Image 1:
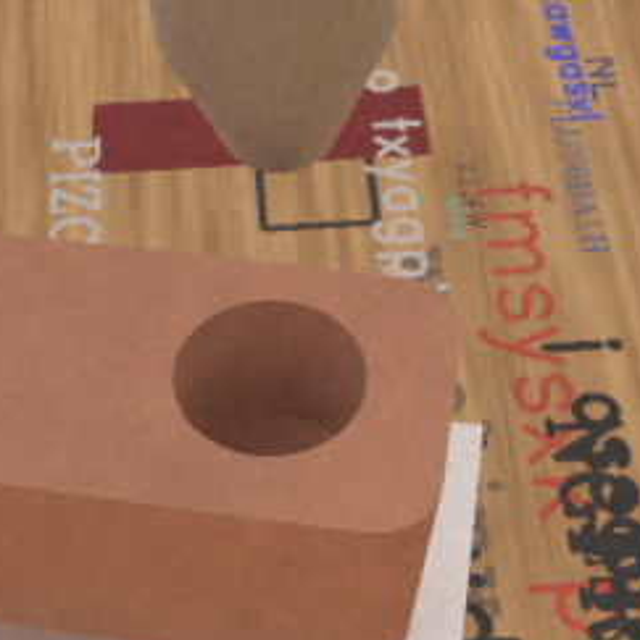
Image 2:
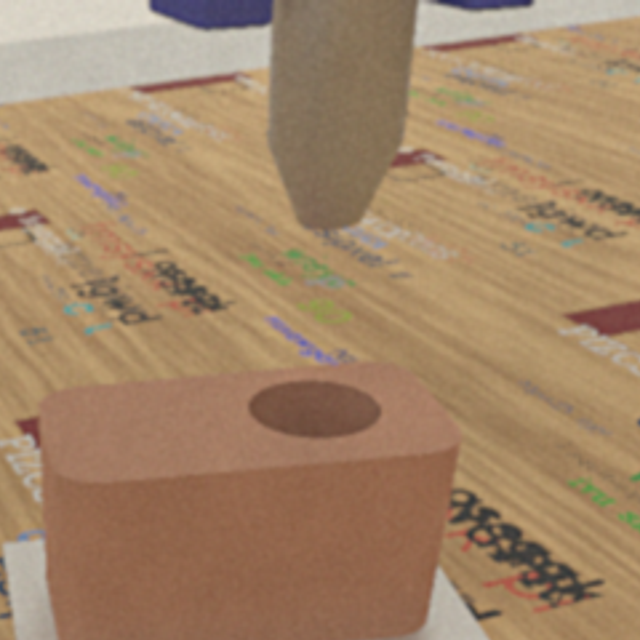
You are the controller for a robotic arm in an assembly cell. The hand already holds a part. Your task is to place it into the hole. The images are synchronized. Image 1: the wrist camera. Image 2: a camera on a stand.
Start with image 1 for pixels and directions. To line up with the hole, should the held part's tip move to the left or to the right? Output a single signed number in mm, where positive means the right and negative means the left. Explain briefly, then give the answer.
Tip at (280, 132), hole at (269, 375)
Gap along the axis ≈ 30.2 mm
Pushed straight in, it lands at (278, 353)
Its miss has a component of 8.2 px to the right
Scale that way ≈ 9.01 px/mm
Offset = 8.2 / 9.01 = 0.9 mm
Final answer: -0.9

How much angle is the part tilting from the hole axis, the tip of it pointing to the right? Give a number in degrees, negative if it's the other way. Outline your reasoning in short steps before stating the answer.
Tip at (280, 132)
10 mm back along its center line: (275, 33)
If it were straight, that would be at (281, 32)
The difference has a component of 5.6 px to the left
At about 12.31 px/mm, that's 5.6 / 12.31 = 0.5 mm
Its rear end leans asin(0.5 / 10) = 3° that way, so its tip points to the right
Final answer: +3

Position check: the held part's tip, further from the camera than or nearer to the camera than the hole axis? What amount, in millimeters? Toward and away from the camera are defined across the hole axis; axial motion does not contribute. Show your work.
Image 1: tip at (280, 132), hole at (269, 375)
Image 2: tip at (329, 218), hole at (314, 408)
Let g be the gap along the axis, d the offset away from image 1's camera, and s the offset to the right in image 1
s ≈ 0.9 mm
In image 1 it looks 21.2 mm out along the axis: 0.62 g + 0.78 d = 21.2
In image 2 it looks 28.6 mm out along the axis: 0.9 g + 0.39 d + 0.2 s = 28.6
Solving: g = 30.2 mm, d = 3.2 mm
Final answer: 3.2 mm further
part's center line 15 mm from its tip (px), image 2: (336, 115)
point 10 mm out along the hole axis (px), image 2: (319, 351)
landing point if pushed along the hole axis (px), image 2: (310, 399)

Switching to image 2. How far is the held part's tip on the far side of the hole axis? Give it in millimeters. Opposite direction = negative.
+3.2
